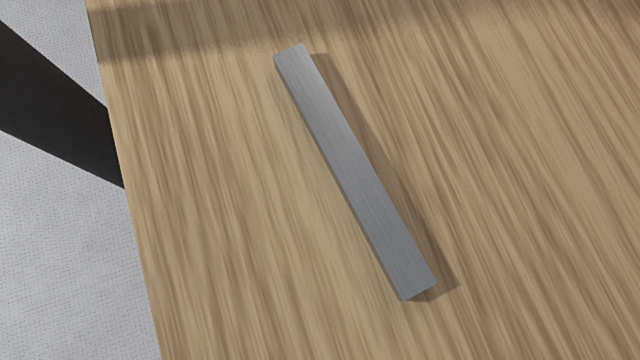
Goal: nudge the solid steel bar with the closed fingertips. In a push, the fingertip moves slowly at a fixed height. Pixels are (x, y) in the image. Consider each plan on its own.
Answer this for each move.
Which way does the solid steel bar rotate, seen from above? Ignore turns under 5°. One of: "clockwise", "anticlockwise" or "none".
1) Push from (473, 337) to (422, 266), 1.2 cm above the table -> none
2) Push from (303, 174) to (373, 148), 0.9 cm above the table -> clockwise
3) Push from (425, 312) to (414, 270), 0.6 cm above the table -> none
